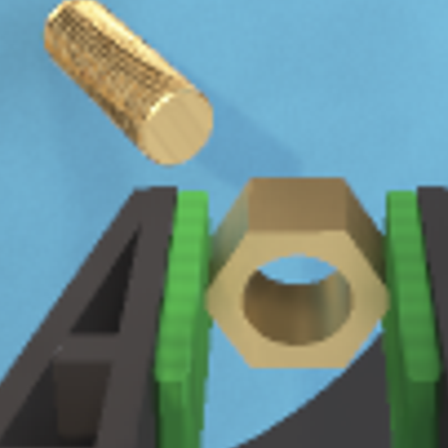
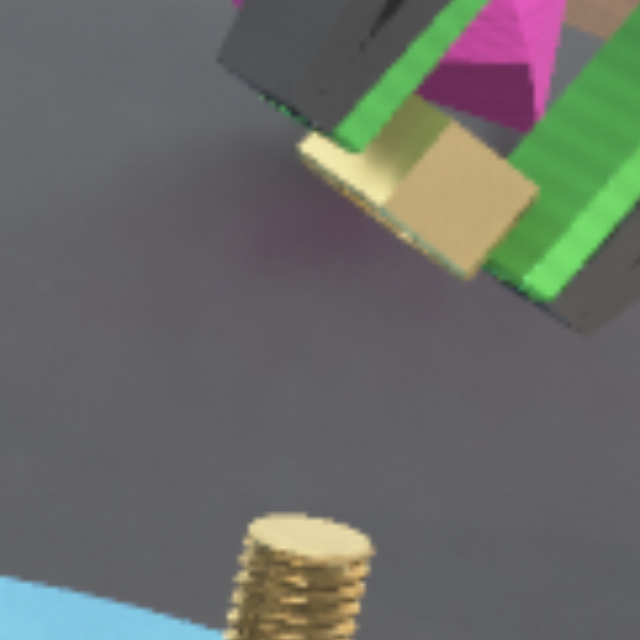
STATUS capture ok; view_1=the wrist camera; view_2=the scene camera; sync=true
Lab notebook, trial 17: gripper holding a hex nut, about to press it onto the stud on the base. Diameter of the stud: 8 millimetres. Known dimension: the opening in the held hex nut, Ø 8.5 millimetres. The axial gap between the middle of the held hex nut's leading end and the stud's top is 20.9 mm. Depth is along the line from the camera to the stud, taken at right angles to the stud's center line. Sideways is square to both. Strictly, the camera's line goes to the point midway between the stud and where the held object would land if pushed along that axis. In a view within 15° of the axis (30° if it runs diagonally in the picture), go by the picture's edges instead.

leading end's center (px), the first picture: (297, 241)
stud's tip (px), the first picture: (179, 128)
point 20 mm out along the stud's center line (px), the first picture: (290, 235)
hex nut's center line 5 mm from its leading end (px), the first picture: (297, 284)
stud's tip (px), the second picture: (310, 535)
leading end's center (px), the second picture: (381, 218)
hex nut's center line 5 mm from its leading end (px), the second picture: (436, 154)
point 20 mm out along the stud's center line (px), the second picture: (379, 233)
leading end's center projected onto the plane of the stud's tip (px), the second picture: (309, 534)
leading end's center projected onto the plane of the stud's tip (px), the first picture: (179, 129)
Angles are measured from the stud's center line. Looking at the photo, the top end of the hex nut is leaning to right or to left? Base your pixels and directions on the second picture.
right
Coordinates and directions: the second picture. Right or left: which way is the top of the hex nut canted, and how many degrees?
Right, 28 degrees
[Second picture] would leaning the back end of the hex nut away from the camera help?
no
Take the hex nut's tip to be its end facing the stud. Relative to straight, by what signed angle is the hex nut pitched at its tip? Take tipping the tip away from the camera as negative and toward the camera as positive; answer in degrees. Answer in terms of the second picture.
+17°
